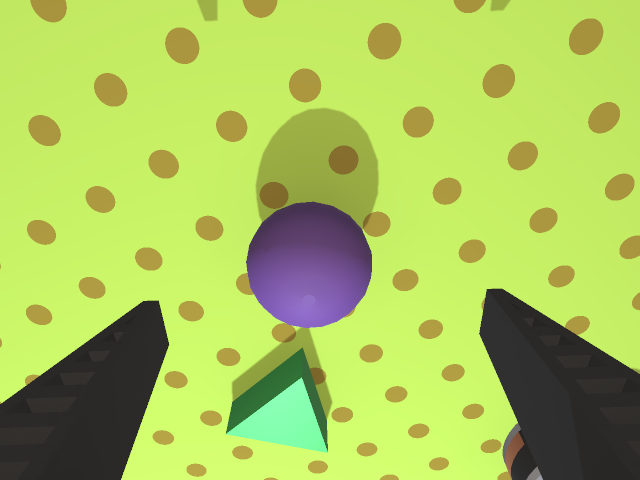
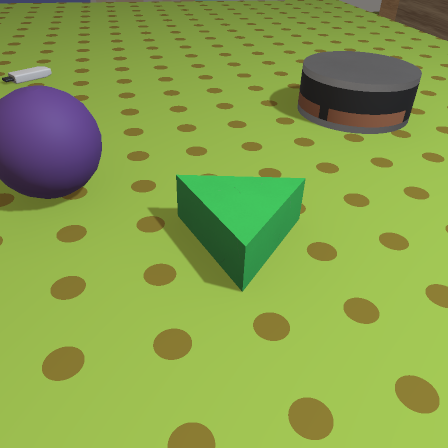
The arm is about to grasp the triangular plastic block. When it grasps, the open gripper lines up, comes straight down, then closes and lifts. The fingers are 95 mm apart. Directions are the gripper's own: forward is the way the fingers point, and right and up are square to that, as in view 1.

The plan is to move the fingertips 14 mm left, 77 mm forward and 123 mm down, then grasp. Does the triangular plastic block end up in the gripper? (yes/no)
yes

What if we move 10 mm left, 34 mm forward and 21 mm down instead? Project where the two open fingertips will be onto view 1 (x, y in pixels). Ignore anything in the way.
(174, 313) and (419, 304)

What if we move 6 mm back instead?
(158, 335) and (489, 324)

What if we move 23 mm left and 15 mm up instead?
(71, 283) and (407, 272)

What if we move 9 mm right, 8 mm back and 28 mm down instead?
(203, 409) and (507, 398)
